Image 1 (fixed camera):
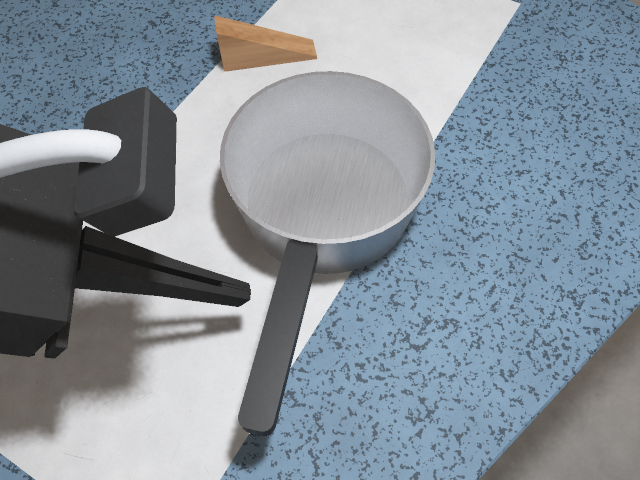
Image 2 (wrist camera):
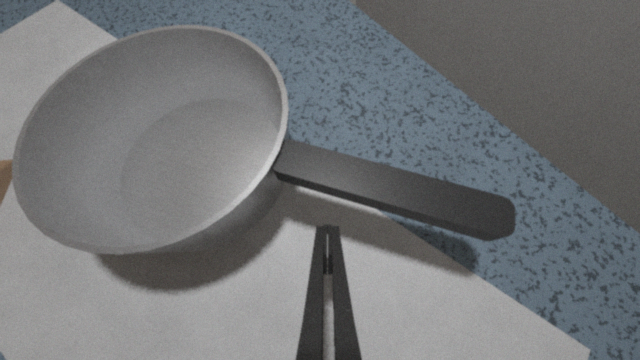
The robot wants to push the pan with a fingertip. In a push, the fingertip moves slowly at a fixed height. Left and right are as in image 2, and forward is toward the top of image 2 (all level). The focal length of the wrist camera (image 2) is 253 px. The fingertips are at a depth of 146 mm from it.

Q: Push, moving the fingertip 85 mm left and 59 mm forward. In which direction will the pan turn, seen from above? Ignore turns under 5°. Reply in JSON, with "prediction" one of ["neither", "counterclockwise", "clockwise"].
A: {"prediction": "neither"}

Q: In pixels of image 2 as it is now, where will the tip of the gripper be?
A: (200, 147)

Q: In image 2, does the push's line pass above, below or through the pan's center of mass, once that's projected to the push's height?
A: Through it
